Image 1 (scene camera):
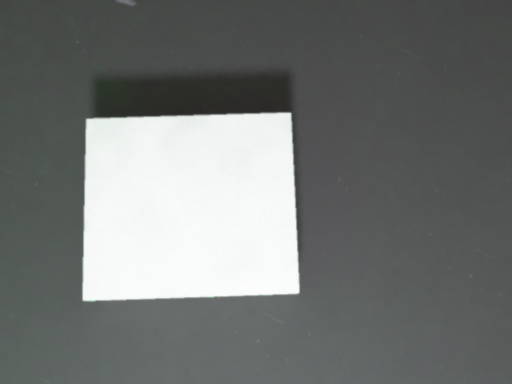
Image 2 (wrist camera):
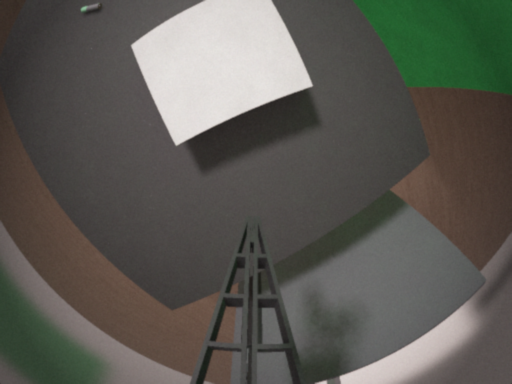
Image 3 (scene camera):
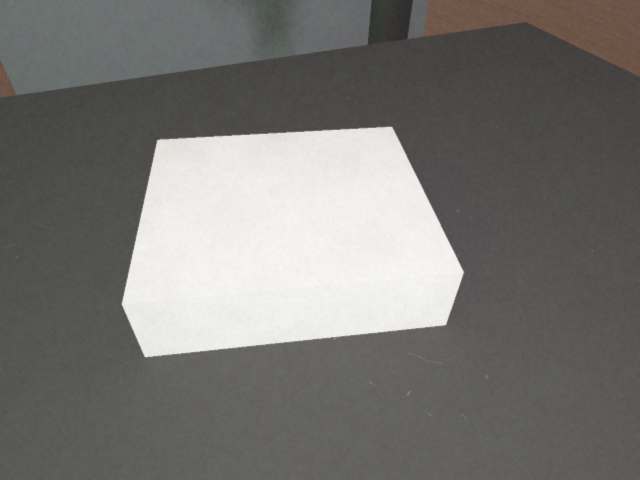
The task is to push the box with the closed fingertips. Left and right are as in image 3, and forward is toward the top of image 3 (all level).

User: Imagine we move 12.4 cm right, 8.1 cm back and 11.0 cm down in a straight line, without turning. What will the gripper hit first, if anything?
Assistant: Nothing
